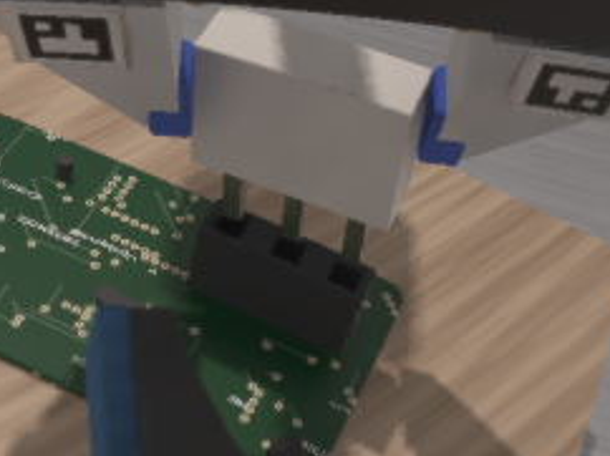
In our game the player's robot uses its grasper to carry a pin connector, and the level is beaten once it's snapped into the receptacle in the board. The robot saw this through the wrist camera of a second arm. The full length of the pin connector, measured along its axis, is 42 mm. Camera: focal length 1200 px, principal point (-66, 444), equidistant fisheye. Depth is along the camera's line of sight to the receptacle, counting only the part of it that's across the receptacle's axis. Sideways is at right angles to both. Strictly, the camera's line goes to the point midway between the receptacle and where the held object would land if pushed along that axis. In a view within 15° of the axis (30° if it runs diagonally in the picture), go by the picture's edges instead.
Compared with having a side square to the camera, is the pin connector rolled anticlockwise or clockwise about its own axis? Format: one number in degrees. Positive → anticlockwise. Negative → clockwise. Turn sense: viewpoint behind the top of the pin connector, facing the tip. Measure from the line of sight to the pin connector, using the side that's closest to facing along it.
-16

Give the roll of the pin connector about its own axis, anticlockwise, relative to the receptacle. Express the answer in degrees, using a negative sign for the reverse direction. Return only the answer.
0

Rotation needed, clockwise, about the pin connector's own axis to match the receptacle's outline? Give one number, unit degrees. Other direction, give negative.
0

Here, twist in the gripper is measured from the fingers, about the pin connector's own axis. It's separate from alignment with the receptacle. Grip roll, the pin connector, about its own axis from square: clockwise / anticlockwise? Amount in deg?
clockwise, 19°

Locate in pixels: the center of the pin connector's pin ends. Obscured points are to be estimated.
(292, 233)

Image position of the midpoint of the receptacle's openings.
(288, 247)

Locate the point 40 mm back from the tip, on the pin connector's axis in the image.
(313, 65)

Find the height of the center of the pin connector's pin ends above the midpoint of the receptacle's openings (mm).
3.9 mm
